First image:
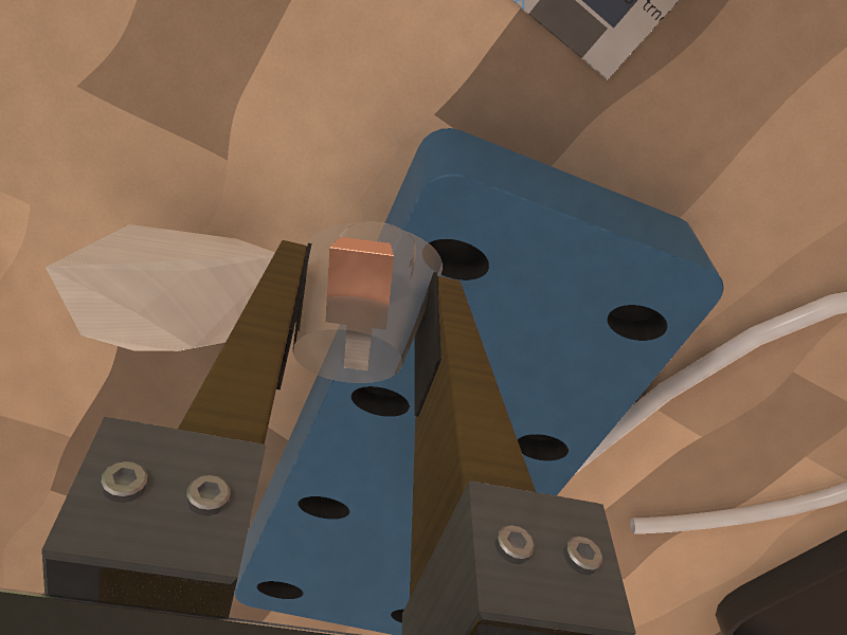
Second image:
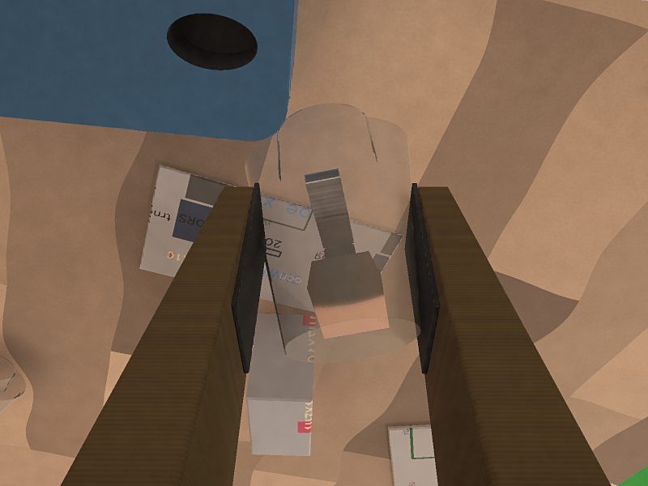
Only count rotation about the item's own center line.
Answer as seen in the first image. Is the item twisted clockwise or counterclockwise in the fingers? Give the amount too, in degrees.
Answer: Counterclockwise, 9 deg
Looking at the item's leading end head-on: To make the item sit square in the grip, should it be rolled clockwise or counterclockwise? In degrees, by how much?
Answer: Counterclockwise, 9 deg
